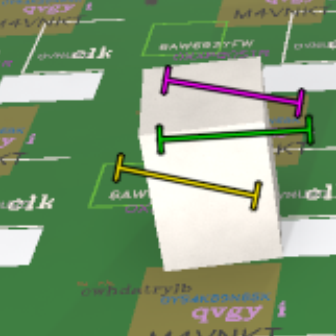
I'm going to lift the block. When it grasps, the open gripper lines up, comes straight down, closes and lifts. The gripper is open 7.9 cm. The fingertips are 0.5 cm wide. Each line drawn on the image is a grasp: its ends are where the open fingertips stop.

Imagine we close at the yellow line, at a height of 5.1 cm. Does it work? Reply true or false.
false
